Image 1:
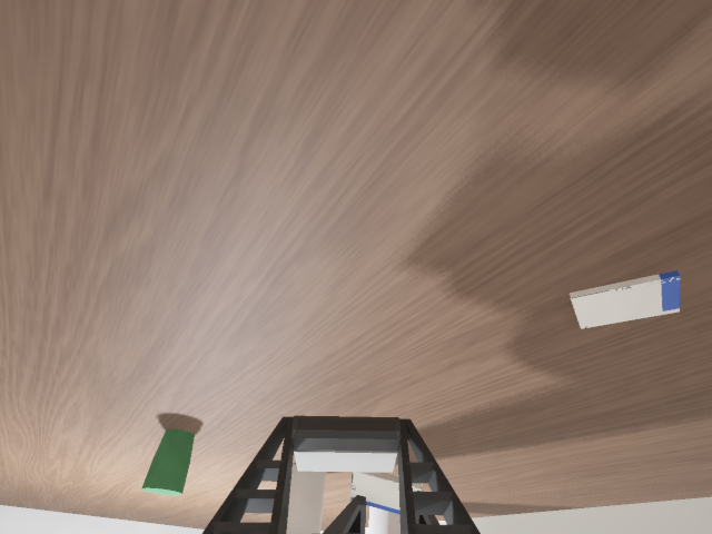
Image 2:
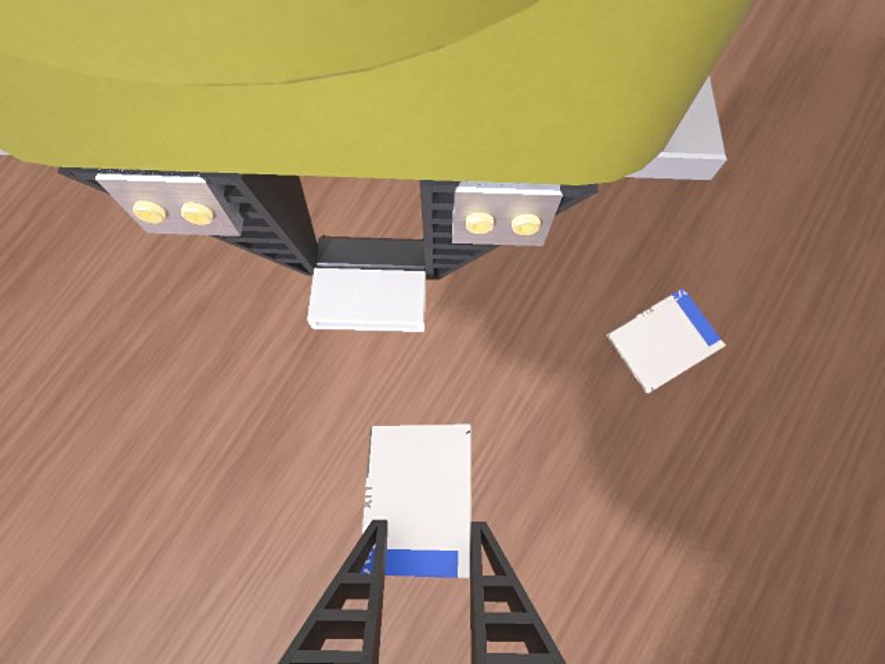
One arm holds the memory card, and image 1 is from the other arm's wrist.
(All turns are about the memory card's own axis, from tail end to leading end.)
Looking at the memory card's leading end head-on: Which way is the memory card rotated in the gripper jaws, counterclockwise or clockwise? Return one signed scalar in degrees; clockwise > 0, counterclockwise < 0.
14
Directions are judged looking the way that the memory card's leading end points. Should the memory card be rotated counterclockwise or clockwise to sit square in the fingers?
clockwise
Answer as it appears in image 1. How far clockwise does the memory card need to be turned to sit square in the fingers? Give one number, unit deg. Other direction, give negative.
-14
